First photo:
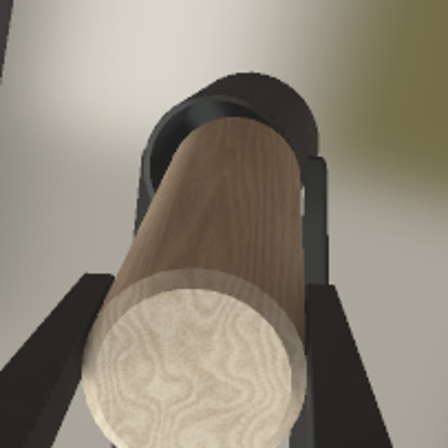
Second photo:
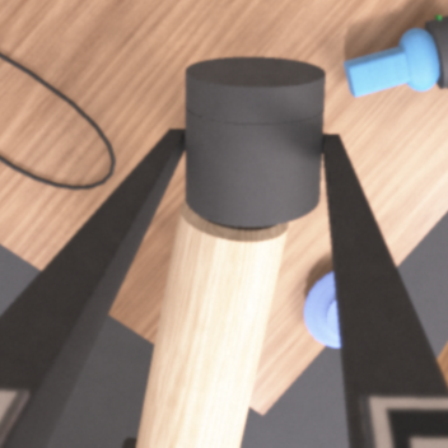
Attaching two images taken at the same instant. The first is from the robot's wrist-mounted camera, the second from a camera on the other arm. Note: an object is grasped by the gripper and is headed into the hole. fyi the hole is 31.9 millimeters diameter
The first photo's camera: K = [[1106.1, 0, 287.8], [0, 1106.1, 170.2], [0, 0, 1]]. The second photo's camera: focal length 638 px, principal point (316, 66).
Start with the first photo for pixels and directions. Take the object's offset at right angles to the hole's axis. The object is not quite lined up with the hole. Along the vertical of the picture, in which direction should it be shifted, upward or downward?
Upward
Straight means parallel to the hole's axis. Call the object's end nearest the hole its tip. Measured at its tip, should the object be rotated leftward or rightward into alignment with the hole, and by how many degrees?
Rightward, 10°
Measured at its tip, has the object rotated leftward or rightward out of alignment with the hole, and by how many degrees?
Leftward, 10°
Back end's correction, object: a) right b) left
b
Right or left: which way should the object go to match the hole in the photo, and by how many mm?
Left, 4.3 mm
